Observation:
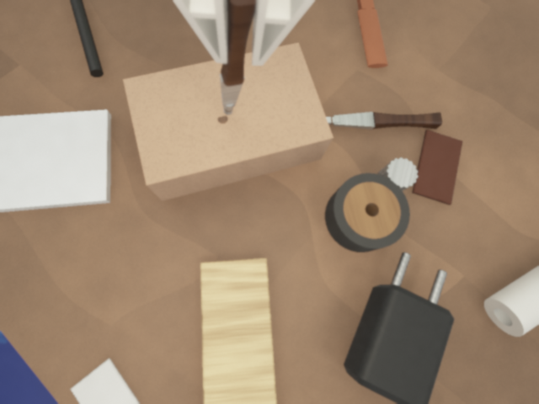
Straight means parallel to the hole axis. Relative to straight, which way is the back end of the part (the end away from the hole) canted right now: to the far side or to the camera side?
Camera side
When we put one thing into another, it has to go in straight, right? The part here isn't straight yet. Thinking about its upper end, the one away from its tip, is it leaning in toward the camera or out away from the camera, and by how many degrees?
In toward the camera, 2 degrees.
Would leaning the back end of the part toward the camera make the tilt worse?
Yes
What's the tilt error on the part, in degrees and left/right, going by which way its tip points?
7° left
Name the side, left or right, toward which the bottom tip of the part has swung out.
left
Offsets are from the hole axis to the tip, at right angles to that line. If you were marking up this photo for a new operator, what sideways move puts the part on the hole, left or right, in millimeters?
Left, 2.9 mm
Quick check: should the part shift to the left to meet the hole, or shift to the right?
It should shift to the left.
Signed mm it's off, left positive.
-2.9 mm
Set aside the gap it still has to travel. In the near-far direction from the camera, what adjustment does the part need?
Move it nearer the camera.
